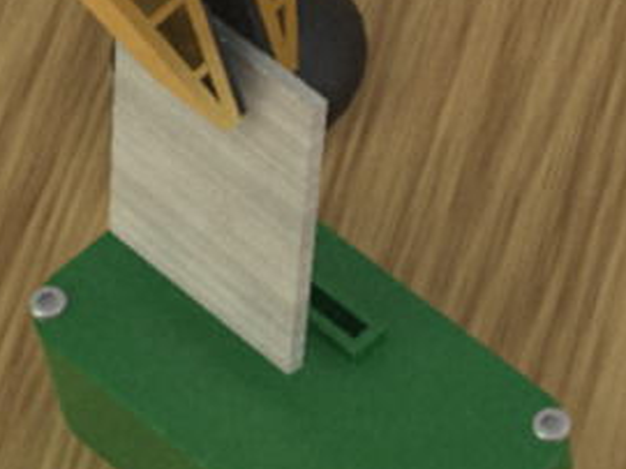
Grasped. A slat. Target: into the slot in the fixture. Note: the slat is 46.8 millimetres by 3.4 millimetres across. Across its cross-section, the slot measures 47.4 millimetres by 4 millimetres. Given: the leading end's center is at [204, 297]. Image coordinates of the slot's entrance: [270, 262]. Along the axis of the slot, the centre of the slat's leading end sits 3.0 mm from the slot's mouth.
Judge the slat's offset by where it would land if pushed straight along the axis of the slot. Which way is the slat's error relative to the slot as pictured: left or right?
Left
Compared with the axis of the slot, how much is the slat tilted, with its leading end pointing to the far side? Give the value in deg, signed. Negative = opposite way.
-5
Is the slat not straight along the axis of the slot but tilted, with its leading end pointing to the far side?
no
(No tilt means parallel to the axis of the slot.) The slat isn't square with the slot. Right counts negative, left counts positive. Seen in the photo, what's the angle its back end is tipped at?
-11°
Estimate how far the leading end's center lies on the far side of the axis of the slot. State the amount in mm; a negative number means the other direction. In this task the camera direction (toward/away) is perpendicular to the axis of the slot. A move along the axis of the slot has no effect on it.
-7.0
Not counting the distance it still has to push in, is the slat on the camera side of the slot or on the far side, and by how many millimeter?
On the camera side, 7.0 mm.
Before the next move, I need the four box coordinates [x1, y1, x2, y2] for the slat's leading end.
[109, 221, 302, 375]
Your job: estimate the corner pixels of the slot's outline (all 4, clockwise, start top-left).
[173, 200], [189, 188], [369, 326], [354, 339]
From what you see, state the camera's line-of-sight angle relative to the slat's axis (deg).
43
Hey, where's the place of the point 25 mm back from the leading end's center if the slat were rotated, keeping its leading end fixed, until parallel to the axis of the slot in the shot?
[185, 214]
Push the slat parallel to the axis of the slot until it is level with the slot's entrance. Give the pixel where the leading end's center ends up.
[207, 307]
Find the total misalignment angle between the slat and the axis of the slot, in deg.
12
